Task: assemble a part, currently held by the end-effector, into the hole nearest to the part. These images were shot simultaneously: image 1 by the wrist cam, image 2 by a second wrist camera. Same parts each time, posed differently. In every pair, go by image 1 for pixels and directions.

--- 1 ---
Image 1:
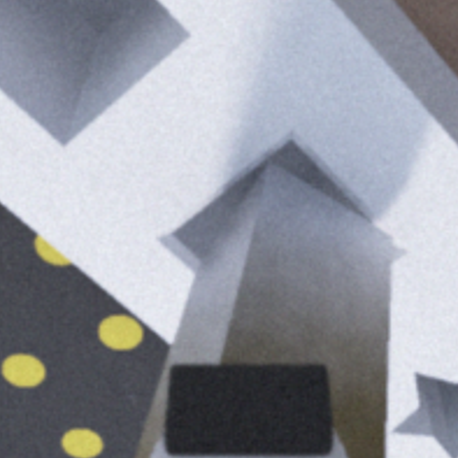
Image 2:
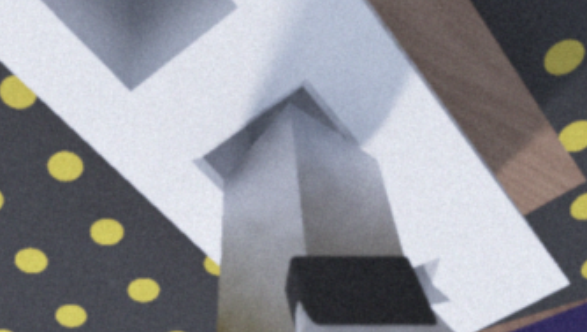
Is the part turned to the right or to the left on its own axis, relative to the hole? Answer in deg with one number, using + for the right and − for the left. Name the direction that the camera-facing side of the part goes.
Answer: -17
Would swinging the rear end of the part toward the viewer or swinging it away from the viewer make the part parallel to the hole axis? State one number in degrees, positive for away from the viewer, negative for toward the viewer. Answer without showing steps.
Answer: +3
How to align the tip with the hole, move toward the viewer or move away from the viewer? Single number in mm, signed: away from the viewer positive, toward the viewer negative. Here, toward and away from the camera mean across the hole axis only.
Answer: +1.7
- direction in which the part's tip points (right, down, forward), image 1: [0.13, -0.55, 0.82]
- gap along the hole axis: 4.1 mm

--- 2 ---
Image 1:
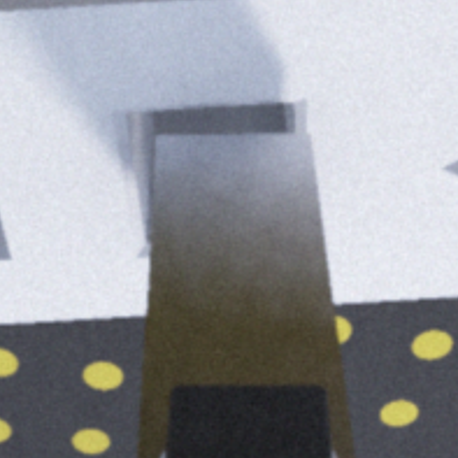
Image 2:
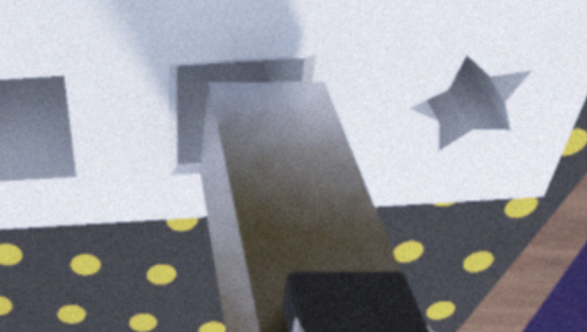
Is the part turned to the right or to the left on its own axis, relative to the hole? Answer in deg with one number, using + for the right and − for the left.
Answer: +3
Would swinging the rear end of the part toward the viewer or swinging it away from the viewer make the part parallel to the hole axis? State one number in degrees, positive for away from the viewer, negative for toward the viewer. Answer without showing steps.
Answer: 0
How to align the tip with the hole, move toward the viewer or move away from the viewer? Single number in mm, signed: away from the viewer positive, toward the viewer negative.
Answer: +3.2
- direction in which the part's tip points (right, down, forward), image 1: [-0.03, -0.68, 0.74]
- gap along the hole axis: 8.0 mm

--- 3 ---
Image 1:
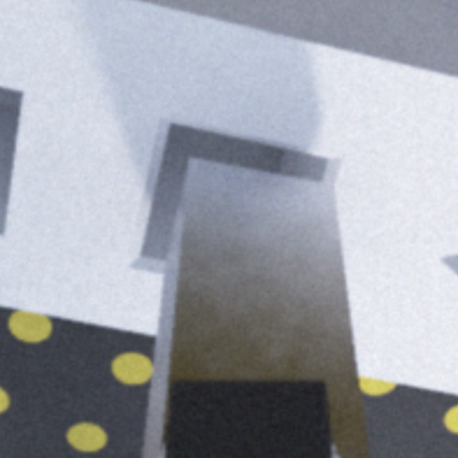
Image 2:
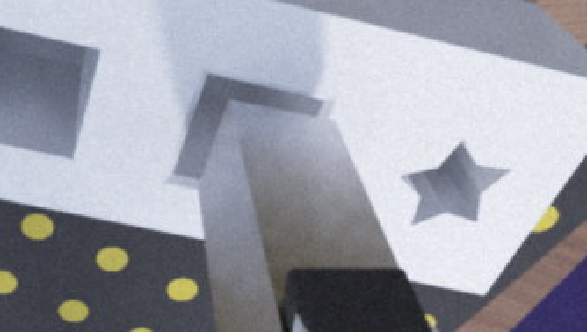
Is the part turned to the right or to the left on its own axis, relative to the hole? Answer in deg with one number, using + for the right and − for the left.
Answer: -1
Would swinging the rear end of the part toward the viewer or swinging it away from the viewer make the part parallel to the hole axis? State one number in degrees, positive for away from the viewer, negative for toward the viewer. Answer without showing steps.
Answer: 0
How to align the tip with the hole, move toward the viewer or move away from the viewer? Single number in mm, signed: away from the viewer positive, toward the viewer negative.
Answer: +1.6
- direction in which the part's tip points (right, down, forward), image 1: [0.00, -0.60, 0.80]
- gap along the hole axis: 8.1 mm

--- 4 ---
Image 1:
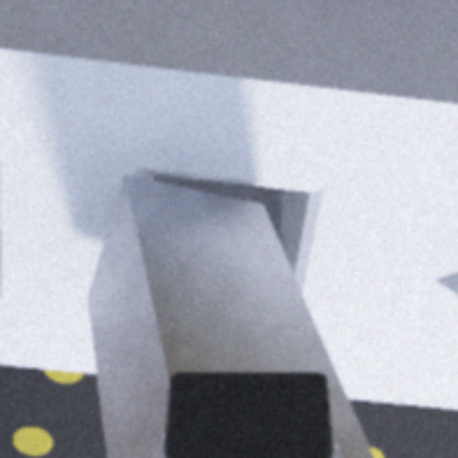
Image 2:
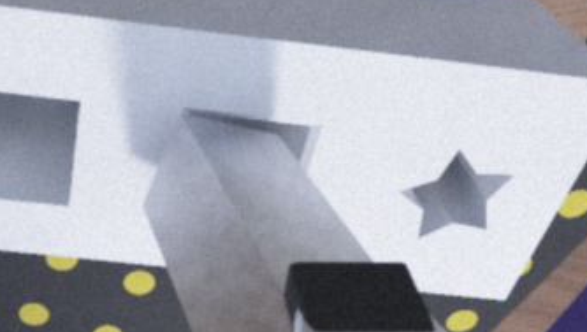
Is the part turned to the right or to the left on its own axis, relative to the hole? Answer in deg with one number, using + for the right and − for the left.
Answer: +12
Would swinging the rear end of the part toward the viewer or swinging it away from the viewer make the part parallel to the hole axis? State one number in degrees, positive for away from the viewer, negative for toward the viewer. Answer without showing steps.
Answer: +3
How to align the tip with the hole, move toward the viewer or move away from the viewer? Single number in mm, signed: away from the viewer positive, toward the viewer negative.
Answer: +3.9
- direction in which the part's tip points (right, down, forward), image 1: [-0.20, -0.55, 0.81]
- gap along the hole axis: 5.0 mm
